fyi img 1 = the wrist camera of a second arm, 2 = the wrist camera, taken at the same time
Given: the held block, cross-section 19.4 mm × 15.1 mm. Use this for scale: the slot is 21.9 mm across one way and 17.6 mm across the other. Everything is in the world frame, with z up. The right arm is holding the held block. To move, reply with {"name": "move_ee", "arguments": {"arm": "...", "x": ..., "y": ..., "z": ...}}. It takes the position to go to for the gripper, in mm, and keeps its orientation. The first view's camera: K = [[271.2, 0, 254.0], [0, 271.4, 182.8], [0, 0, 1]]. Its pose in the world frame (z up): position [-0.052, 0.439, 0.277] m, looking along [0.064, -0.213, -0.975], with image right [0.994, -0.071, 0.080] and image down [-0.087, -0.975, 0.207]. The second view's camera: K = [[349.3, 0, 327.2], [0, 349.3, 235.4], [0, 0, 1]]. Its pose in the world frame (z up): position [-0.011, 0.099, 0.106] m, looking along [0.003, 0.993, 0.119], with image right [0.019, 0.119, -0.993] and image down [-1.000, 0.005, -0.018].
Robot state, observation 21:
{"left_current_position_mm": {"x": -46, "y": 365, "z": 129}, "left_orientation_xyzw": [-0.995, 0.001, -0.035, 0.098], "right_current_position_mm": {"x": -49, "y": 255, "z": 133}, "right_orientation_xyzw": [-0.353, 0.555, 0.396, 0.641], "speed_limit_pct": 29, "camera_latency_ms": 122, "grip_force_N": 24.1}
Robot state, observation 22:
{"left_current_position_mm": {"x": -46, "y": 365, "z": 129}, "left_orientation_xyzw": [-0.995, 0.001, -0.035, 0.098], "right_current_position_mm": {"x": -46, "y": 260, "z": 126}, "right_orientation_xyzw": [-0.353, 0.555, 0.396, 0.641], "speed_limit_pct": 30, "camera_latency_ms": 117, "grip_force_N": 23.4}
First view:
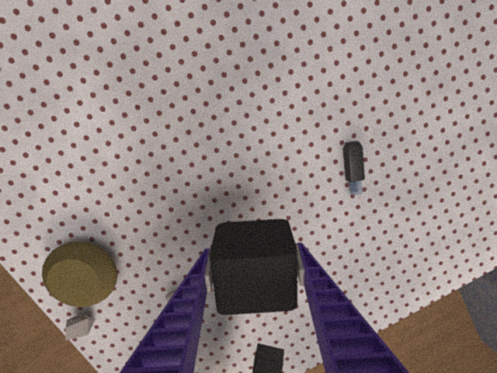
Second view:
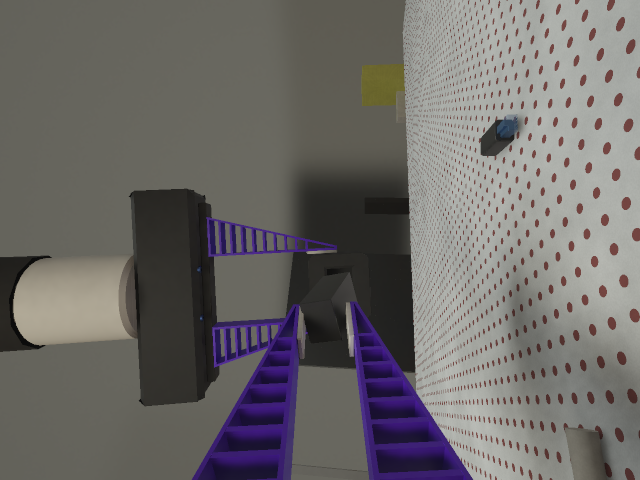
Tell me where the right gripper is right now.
{"x": -46, "y": 260, "z": 126}
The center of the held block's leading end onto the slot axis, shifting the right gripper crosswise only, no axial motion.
{"name": "move_ee", "arguments": {"arm": "right", "x": -50, "y": 260, "z": 125}}
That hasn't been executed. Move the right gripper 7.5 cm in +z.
{"name": "move_ee", "arguments": {"arm": "right", "x": -46, "y": 260, "z": 201}}
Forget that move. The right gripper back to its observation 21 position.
{"name": "move_ee", "arguments": {"arm": "right", "x": -49, "y": 255, "z": 133}}
